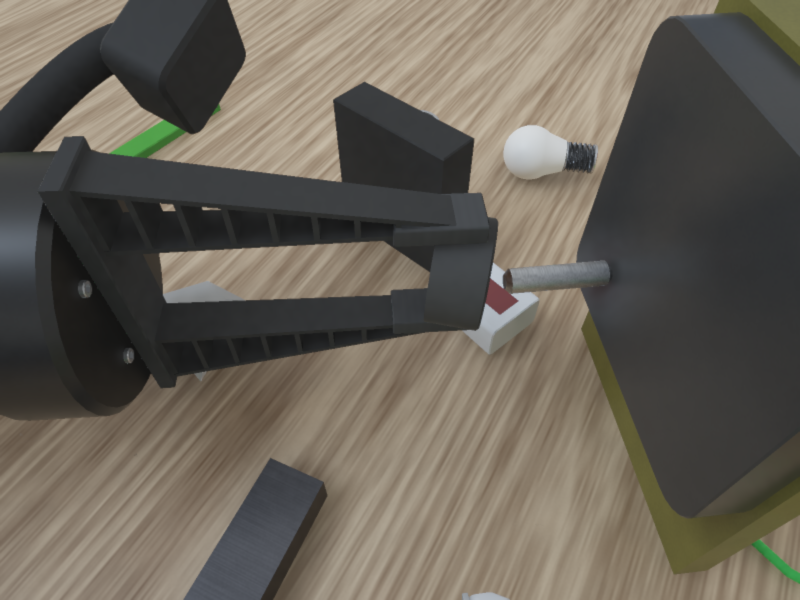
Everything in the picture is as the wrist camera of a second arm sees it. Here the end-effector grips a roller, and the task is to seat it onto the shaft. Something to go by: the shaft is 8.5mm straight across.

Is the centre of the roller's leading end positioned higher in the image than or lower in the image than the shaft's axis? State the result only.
Higher
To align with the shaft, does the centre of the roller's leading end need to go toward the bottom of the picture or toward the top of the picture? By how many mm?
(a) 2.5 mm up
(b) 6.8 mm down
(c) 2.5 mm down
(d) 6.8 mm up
c
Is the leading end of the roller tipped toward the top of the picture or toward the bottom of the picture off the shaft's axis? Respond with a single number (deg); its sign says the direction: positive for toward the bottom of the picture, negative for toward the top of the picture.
+15
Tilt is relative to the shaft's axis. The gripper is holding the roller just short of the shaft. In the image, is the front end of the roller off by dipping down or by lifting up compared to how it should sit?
down
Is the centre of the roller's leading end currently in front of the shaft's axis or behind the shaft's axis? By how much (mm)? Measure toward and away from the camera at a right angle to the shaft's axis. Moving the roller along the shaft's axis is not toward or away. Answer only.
In front, 0.9 mm
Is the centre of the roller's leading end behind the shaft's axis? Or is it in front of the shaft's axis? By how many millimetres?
In front, 0.9 mm
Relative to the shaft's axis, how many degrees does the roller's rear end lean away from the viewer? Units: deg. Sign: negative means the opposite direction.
+10
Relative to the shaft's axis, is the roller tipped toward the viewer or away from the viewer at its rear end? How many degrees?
Away, 10°
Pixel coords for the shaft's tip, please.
[504, 281]
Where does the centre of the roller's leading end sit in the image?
[487, 275]
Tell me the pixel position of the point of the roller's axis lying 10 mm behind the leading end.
[457, 270]
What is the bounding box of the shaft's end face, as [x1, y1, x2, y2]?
[502, 273, 506, 289]
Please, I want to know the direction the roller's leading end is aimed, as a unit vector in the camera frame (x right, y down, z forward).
[0.98, 0.17, -0.09]
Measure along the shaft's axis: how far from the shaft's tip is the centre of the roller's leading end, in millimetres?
5.5 mm
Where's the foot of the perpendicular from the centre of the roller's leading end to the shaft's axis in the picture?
[487, 283]
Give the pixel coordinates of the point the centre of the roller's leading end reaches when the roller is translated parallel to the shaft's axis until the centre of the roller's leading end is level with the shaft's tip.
[504, 273]
